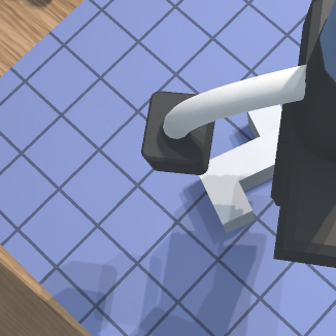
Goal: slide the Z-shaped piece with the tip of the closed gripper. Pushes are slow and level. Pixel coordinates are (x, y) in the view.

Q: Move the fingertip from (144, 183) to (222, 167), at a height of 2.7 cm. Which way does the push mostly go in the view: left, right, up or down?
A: right

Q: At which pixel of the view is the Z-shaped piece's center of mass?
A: (250, 165)

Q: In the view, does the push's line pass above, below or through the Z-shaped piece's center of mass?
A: Through it

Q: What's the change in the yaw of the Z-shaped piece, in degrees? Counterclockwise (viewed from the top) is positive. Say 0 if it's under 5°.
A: 0
